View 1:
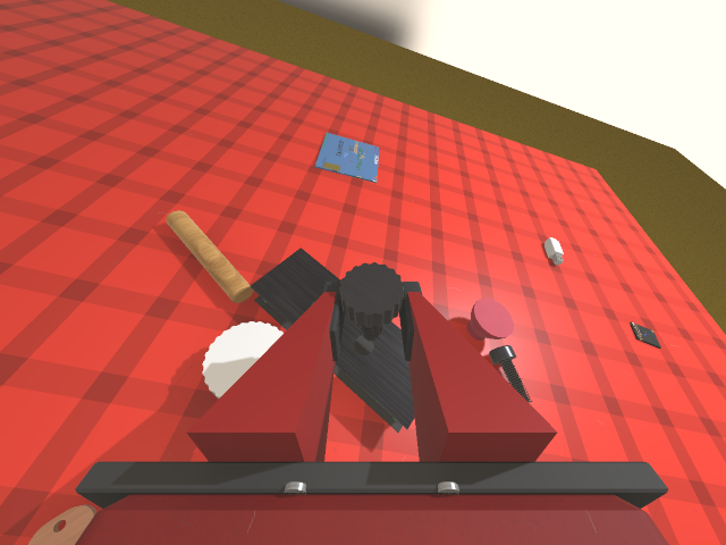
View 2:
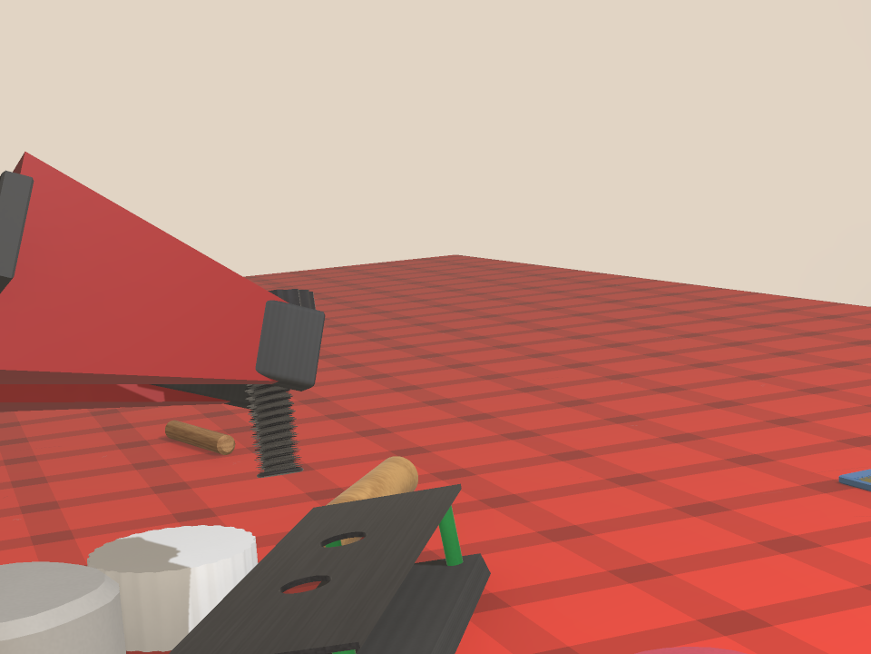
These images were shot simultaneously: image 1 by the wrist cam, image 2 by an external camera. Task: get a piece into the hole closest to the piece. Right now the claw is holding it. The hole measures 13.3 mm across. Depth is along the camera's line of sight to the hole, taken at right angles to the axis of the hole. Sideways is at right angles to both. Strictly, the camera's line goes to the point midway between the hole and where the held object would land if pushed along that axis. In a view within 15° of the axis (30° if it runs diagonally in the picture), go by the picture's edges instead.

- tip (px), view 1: (371, 332)
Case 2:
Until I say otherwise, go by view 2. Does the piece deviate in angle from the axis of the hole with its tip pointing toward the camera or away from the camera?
toward
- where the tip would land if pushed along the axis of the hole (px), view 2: (304, 584)
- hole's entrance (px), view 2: (305, 584)
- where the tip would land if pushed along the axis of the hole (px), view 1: (364, 345)
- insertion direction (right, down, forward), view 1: [-0.17, 0.51, 0.85]
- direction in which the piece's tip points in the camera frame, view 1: [0.00, 0.63, 0.78]
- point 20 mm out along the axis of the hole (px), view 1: (369, 335)
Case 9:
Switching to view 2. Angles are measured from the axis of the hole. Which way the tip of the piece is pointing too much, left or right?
It points too much to the left.
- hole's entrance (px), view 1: (364, 345)
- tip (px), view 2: (280, 474)
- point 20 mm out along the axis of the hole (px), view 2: (288, 506)
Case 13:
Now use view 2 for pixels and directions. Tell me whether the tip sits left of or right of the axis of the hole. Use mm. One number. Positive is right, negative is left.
-0.3
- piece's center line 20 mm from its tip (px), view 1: (371, 314)
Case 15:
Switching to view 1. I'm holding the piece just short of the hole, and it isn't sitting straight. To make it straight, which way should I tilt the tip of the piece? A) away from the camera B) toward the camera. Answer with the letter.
A
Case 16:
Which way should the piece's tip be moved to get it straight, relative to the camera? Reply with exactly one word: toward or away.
away
